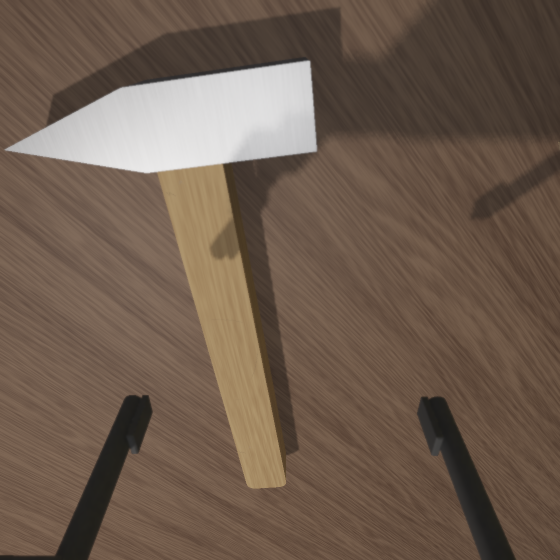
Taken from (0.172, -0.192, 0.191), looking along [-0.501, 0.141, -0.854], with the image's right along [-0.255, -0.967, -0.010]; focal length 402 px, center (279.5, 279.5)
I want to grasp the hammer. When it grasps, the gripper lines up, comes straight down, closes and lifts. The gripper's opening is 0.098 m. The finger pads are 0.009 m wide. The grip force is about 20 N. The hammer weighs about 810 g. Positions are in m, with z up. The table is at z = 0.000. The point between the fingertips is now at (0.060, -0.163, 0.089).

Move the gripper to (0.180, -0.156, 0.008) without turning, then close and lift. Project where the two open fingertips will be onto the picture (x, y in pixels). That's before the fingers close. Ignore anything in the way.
(65, 39) and (315, 38)

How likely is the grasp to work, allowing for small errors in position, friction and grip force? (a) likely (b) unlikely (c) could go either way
b

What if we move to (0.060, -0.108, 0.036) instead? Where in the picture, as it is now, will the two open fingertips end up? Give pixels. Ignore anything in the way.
(79, 339) and (276, 340)

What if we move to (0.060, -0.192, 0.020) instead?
(243, 286) and (439, 287)

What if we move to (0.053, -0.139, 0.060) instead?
(125, 373) and (346, 374)

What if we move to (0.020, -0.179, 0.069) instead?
(233, 423) and (449, 424)
